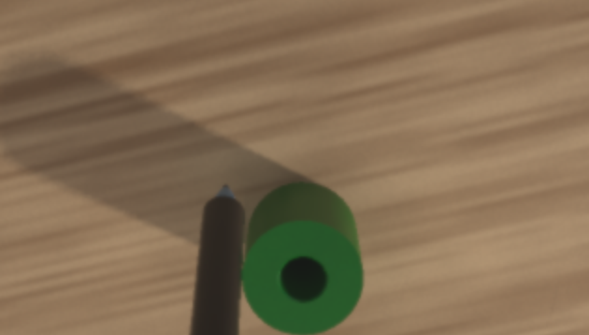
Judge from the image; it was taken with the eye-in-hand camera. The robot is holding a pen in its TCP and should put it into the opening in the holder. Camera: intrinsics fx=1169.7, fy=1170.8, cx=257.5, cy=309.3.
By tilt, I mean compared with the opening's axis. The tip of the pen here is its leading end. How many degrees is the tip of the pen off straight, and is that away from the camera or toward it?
13.9°, toward the camera
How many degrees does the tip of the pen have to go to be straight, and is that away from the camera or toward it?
13.9°, away from the camera
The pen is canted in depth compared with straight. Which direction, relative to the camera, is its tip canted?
Toward the camera
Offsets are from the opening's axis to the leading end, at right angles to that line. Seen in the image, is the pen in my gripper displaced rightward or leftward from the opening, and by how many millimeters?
Leftward, 16.2 mm
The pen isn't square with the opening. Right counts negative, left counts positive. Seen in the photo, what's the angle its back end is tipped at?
-1.9°
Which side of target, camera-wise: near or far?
Near.
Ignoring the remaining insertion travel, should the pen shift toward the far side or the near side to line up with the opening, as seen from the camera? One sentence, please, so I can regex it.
It should shift toward the far side.
